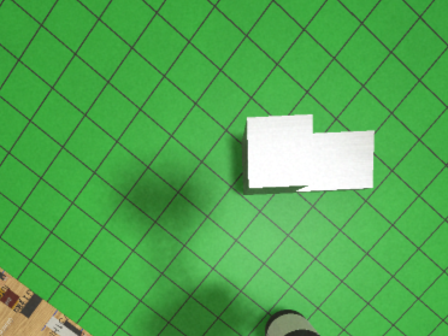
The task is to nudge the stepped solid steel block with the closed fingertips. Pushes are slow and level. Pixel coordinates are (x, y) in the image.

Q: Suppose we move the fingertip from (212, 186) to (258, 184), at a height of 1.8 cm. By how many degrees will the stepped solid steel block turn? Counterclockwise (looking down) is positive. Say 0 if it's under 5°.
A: 25
